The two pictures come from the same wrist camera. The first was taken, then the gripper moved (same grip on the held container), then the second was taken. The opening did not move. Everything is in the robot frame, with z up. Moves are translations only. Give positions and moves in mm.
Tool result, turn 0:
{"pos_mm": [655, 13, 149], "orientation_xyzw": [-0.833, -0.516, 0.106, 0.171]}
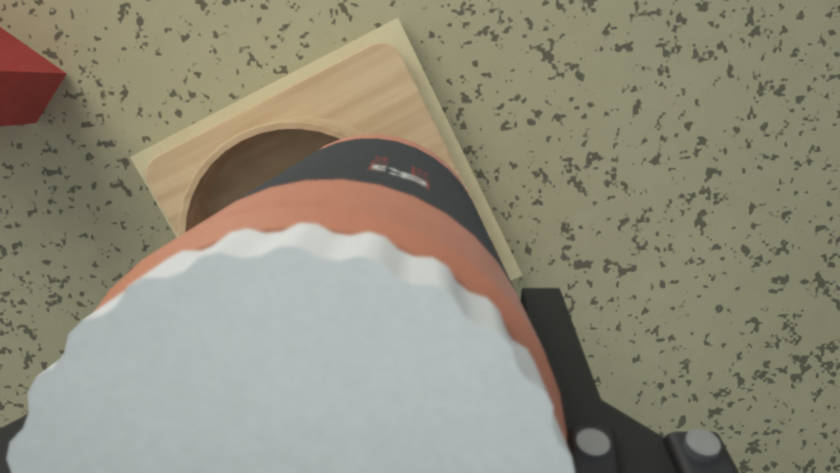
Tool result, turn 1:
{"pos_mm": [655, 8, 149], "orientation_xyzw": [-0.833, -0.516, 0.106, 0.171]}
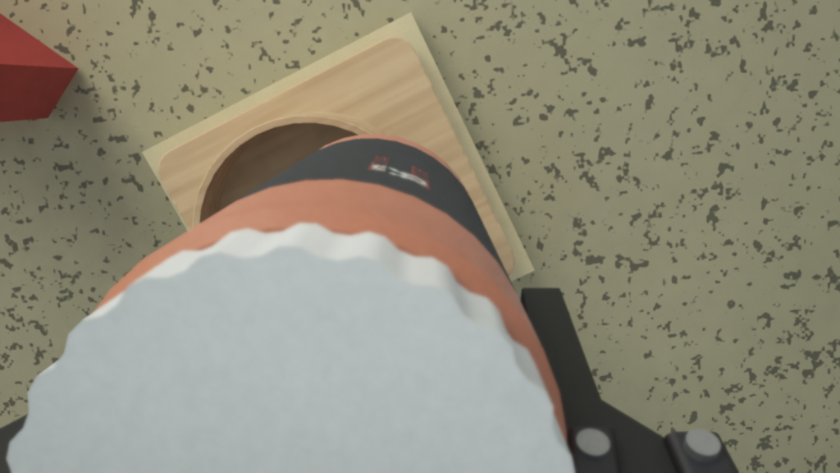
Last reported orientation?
[-0.833, -0.516, 0.106, 0.171]
